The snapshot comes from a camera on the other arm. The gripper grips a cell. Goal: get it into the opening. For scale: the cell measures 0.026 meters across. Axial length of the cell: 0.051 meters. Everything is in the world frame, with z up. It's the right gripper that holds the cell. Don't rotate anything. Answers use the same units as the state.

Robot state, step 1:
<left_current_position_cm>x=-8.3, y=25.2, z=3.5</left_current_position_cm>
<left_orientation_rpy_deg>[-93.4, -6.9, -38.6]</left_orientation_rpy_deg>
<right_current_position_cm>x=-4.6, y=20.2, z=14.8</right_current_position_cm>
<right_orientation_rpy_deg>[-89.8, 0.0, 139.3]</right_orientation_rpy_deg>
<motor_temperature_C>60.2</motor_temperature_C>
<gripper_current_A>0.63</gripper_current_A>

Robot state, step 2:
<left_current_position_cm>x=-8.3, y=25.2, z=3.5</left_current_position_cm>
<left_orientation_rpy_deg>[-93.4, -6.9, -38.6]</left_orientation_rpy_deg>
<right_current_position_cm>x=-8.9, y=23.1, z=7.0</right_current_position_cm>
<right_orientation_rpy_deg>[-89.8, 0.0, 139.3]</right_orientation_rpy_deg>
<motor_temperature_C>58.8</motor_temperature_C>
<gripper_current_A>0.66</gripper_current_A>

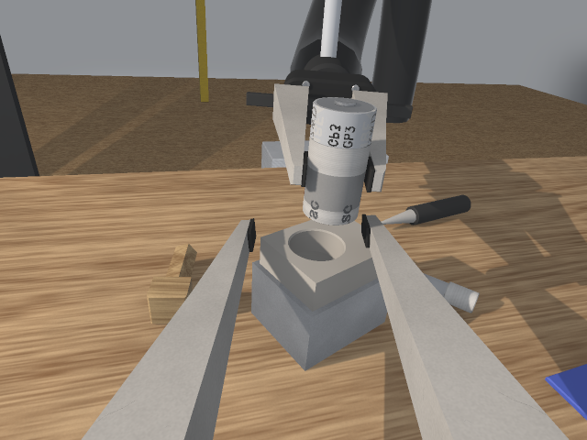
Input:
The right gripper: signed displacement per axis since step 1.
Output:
x=-4.3, y=2.9, z=-7.8
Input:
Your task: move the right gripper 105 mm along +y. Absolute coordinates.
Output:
x=-8.9, y=33.6, z=7.0
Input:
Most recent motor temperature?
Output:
58.8 C
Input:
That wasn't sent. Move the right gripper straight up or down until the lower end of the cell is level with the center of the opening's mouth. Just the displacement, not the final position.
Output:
x=0.0, y=0.0, z=-2.0
